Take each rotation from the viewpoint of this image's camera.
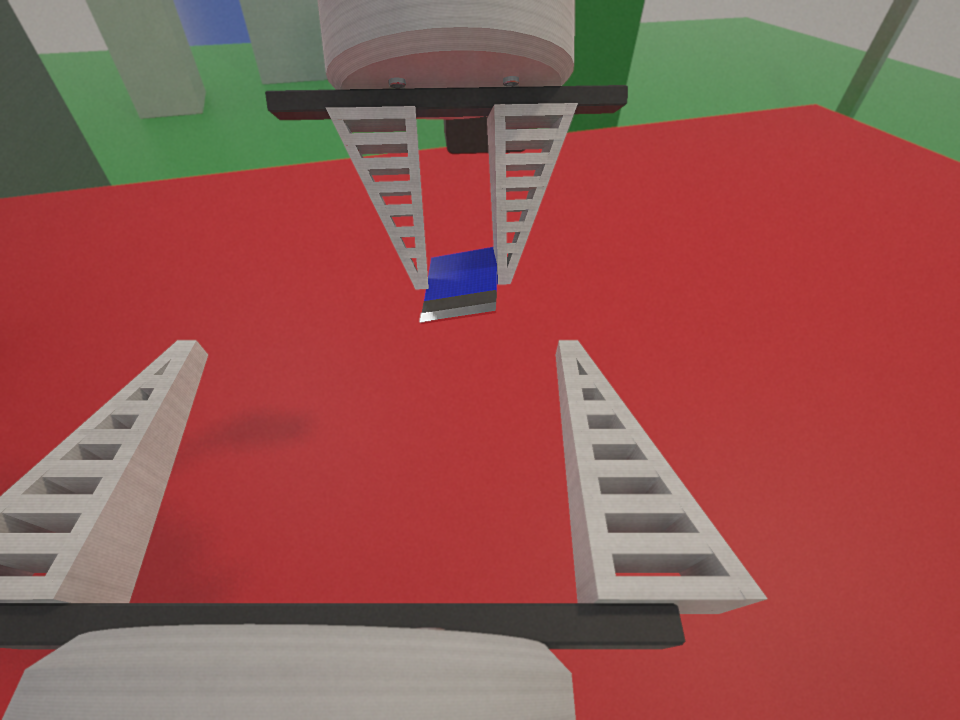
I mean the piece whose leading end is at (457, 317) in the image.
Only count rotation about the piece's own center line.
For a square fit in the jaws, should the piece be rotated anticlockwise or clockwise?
clockwise
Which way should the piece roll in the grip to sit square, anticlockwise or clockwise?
clockwise
